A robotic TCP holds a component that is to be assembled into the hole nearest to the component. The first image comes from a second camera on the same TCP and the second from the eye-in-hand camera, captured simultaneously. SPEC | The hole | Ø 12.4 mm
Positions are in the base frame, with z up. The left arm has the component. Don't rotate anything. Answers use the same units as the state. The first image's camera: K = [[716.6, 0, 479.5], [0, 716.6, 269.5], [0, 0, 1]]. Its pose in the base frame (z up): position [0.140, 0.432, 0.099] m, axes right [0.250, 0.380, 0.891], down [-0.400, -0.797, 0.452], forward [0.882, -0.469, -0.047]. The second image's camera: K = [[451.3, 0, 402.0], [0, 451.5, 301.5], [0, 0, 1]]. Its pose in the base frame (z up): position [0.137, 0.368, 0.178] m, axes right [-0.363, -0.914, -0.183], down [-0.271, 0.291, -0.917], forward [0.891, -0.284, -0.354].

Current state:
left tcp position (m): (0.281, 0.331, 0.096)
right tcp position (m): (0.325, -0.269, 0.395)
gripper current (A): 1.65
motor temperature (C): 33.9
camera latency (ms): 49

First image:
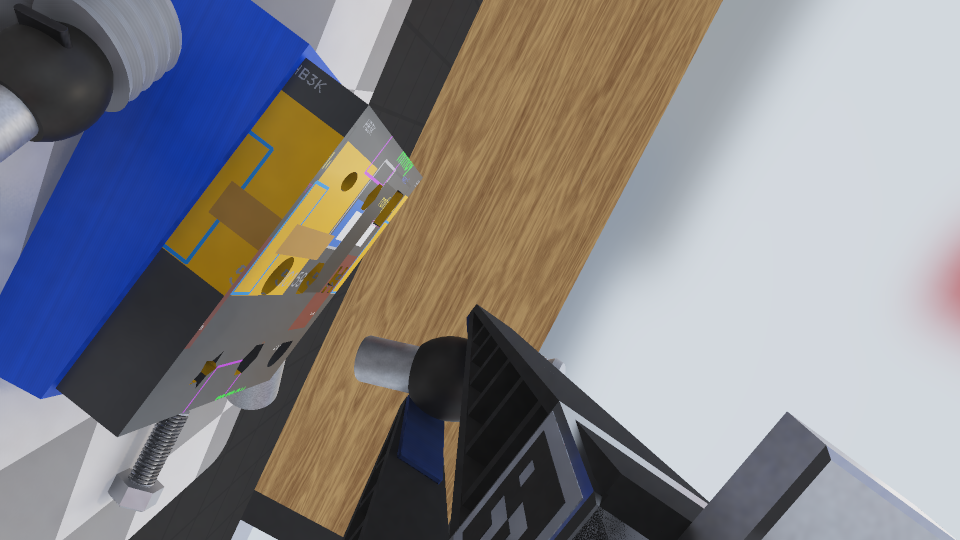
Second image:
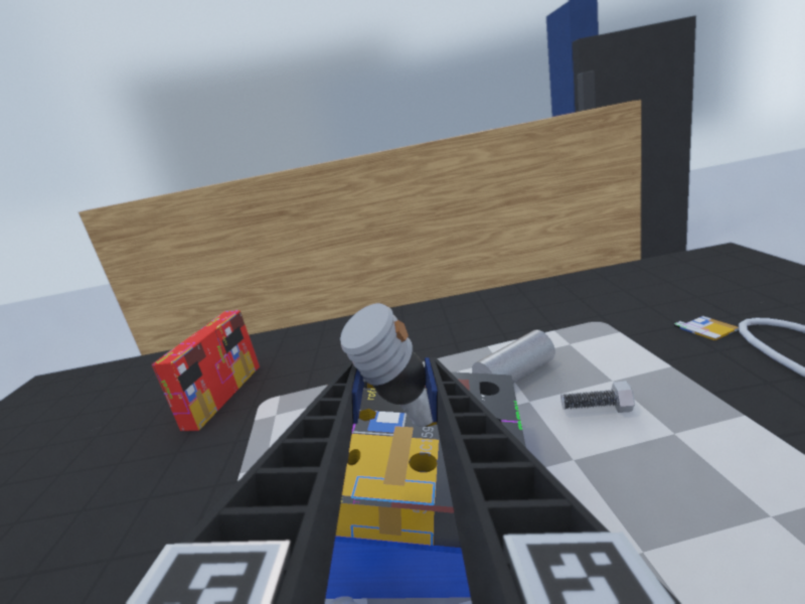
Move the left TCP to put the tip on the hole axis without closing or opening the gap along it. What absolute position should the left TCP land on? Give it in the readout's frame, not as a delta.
(0.290, 0.328, 0.096)
